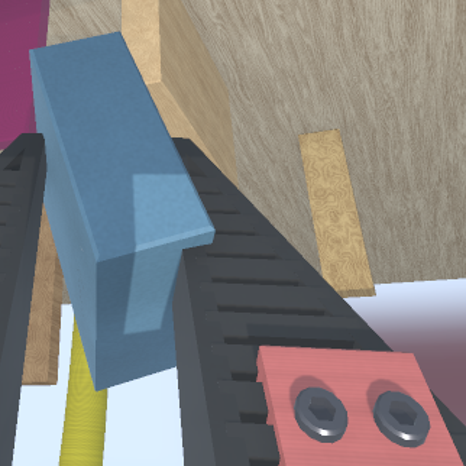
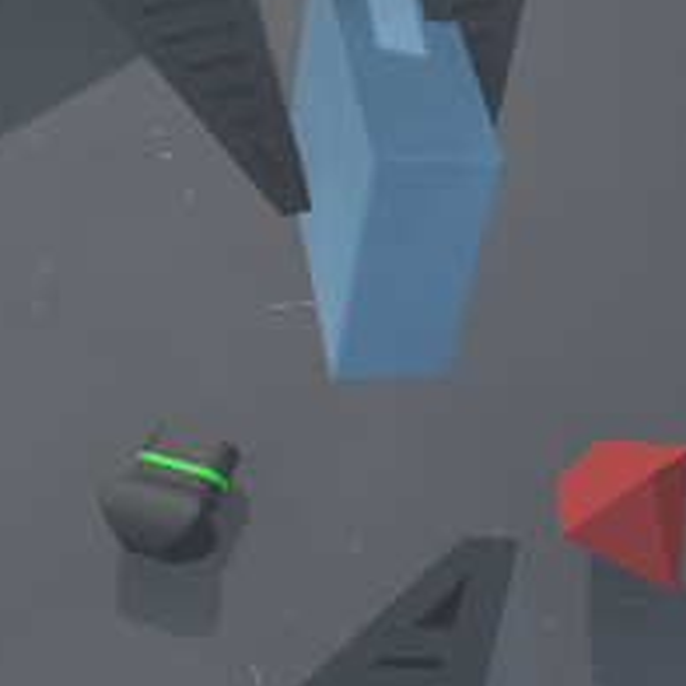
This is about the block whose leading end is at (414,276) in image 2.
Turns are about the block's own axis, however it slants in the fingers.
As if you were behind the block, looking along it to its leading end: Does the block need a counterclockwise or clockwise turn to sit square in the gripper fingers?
Clockwise
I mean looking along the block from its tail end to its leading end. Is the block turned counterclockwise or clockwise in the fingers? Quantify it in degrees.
18.4 deg counterclockwise
